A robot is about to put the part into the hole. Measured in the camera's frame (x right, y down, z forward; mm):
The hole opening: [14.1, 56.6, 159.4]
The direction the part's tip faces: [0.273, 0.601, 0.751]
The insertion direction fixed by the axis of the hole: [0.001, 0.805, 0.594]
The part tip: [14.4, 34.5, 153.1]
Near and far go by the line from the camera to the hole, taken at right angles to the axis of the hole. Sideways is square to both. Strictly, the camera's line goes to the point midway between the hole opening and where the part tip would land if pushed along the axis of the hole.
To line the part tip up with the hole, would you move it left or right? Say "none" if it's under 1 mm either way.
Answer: none

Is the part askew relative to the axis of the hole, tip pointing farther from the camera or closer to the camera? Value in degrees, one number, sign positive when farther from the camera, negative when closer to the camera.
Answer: 17

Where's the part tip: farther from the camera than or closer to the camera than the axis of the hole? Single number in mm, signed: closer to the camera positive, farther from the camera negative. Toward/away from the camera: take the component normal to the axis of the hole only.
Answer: -8

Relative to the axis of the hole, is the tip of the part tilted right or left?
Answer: right
